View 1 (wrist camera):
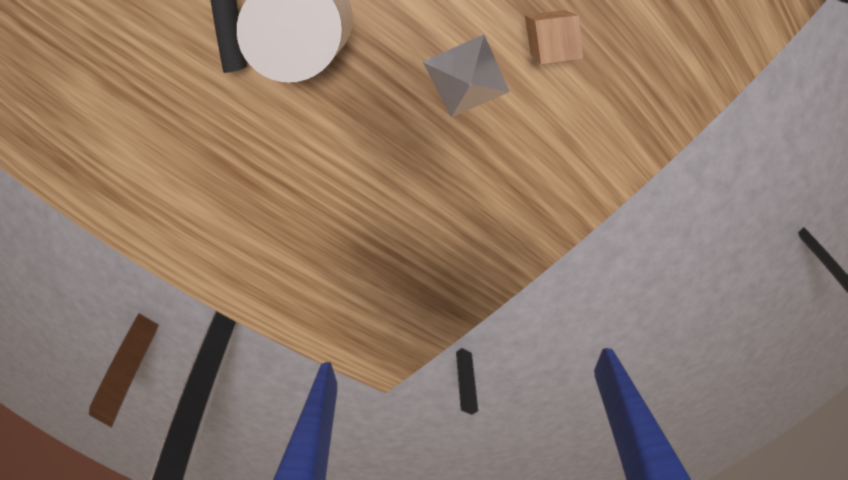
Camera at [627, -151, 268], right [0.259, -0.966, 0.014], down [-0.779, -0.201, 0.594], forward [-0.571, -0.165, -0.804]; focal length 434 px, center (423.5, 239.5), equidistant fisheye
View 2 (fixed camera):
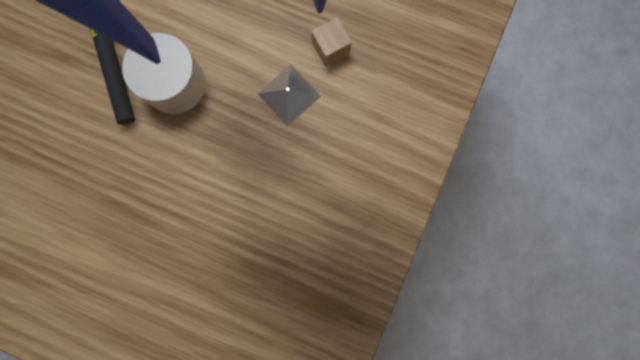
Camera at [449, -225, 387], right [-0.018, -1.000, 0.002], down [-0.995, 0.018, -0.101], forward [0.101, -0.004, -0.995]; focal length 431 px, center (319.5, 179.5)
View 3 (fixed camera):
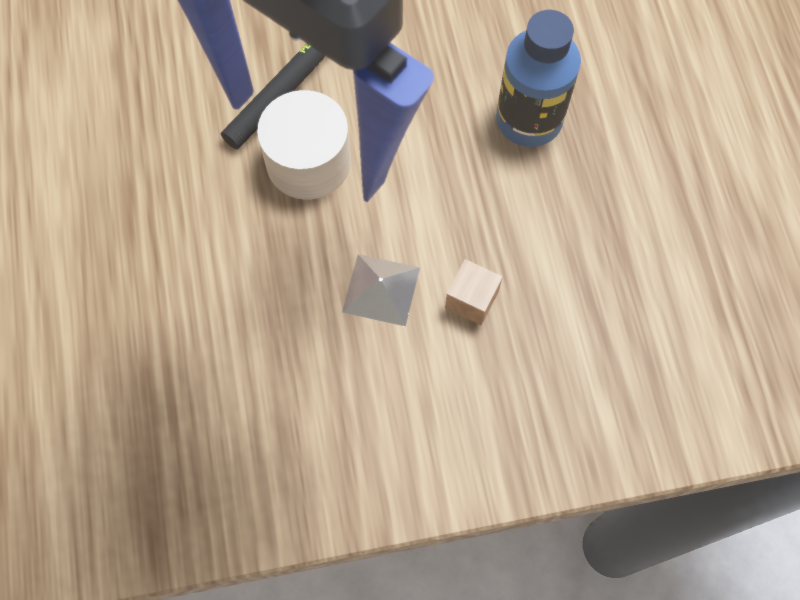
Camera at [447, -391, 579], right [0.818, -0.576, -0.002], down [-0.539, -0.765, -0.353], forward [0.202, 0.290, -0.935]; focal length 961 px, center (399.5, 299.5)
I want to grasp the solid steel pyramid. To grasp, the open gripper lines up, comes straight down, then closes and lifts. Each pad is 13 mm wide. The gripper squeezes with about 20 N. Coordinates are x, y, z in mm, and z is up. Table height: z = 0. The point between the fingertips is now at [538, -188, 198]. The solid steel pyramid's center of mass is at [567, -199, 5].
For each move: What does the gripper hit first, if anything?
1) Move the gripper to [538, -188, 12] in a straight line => Nothing
